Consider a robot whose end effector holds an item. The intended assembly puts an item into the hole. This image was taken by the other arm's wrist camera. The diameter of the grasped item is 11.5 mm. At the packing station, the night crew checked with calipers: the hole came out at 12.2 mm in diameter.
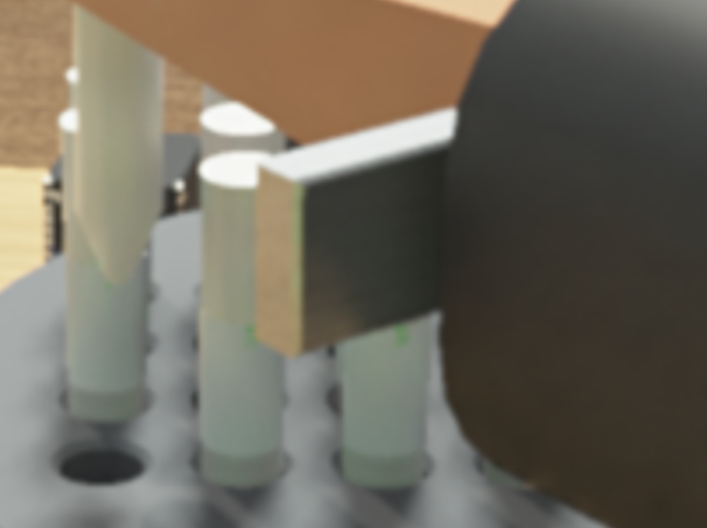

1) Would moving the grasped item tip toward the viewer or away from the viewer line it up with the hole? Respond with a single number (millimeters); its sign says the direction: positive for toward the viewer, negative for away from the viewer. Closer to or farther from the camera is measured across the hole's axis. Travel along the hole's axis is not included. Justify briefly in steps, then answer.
Lower end at (118, 280), hole at (101, 461)
Gap along the axis ≈ 27.3 mm
Pushed straight in, it lands at (121, 457)
Its miss has a component of 4.1 px away from the viewer
Scale that way ≈ 3.32 px/mm
Offset = 4.1 / 3.32 = 1.2 mm
=> 1.2

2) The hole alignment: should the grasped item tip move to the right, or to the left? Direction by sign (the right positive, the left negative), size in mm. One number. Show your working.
Lower end at (118, 280), hole at (101, 461)
Gap along the axis ≈ 27.3 mm
Pushed straight in, it lands at (121, 457)
Its miss has a component of 20.0 px to the right
Scale that way ≈ 7.08 px/mm
Offset = 20.0 / 7.08 = 2.8 mm
=> -2.8

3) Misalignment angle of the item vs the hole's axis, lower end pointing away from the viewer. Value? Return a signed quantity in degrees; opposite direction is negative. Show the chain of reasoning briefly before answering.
If it were straight, the item would be seen about 66° from end-on
It's seen about 65° from end-on
Its tail end leans 66 - 65 = 1° toward the viewer, so its lower end points away from the viewer
=> 1

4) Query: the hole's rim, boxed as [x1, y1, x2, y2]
[58, 441, 144, 481]

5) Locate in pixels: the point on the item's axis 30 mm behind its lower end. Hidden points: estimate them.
(118, 70)

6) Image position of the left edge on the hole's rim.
(58, 462)

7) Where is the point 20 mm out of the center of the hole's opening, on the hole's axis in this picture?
(99, 333)

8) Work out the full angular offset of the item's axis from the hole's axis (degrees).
1°
